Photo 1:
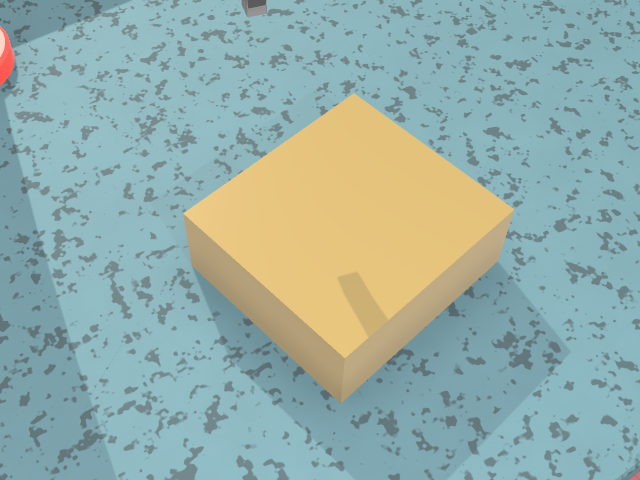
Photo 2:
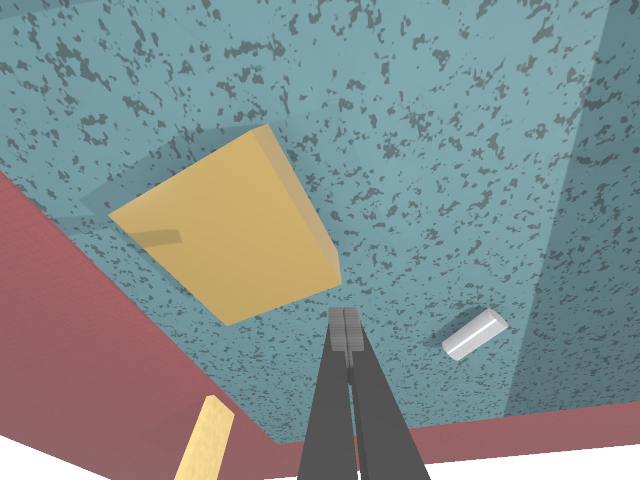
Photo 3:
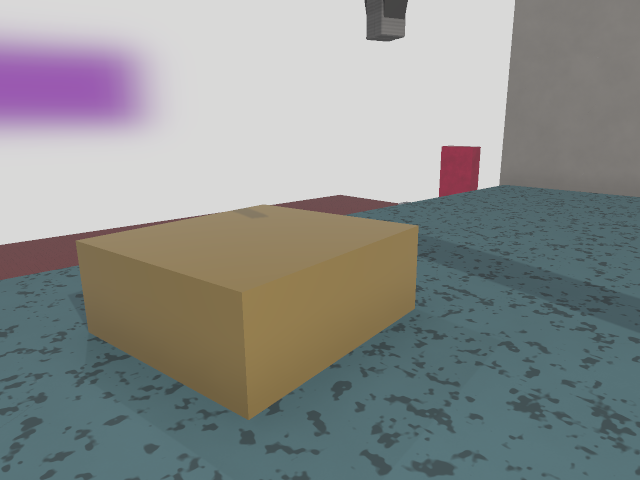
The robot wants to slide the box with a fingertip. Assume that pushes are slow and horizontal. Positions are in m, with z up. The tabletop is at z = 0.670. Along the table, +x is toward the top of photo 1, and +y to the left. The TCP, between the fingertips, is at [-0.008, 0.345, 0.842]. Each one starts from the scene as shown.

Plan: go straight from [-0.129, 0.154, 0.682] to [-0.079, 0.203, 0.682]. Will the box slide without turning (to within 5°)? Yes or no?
No

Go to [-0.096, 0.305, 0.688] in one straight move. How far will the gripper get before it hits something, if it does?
About 0.130 m

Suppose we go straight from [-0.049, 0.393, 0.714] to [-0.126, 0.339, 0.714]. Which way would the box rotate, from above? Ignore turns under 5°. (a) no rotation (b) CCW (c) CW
b

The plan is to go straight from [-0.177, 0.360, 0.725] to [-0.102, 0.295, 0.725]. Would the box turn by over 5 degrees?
No.

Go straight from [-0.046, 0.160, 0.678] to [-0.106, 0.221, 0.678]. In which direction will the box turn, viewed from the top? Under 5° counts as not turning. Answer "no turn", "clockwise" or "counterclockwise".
clockwise
